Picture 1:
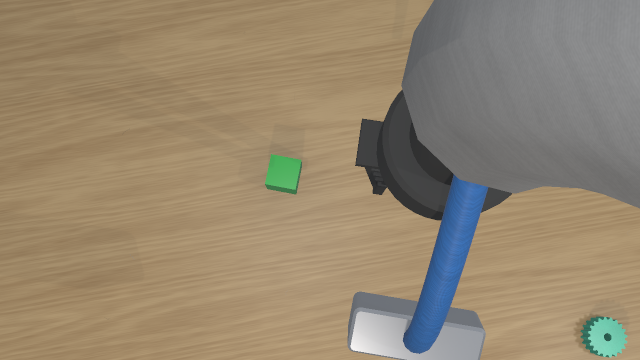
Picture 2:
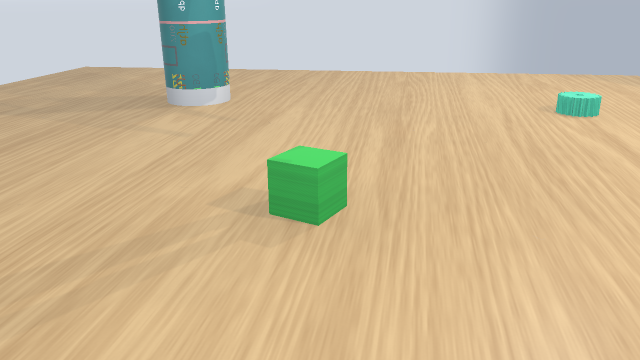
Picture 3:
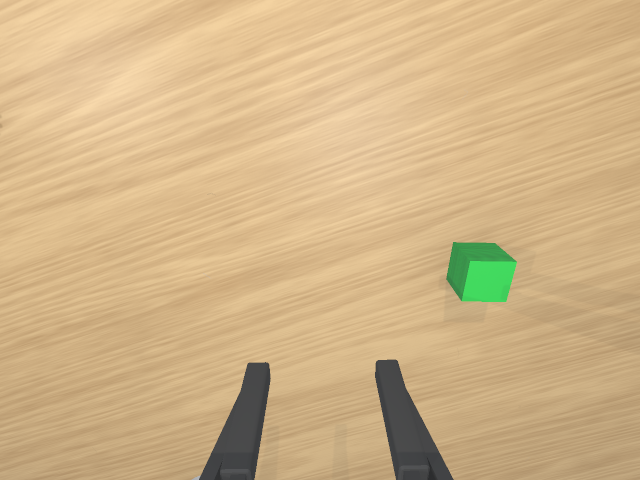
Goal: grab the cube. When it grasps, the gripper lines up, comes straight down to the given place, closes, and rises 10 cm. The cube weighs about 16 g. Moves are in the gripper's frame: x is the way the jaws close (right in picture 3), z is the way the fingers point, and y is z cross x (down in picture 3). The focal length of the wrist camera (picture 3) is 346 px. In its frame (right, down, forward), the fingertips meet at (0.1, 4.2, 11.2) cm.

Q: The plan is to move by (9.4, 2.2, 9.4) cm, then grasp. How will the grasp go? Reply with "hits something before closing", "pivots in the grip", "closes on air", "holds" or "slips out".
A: holds

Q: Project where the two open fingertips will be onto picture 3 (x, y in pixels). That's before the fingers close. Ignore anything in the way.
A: (450, 279) and (507, 278)

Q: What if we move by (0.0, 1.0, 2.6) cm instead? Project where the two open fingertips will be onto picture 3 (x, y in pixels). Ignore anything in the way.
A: (280, 342) and (364, 340)

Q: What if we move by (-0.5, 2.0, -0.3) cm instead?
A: (258, 422) and (358, 420)

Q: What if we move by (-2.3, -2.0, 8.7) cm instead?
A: (245, 222) and (308, 220)
